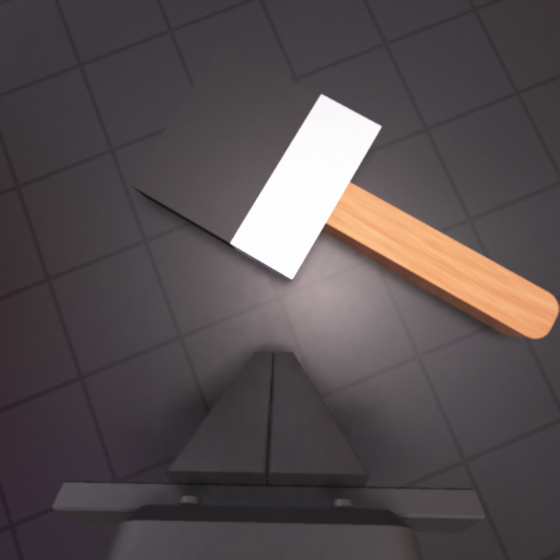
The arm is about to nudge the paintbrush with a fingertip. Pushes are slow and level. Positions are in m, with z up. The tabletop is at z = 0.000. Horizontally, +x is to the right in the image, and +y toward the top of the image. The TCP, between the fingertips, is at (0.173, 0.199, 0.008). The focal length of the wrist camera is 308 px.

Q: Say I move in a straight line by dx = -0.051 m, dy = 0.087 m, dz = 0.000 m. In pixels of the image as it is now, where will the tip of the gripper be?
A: (145, 134)

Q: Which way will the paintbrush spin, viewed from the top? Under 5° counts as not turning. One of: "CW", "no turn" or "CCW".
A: CW
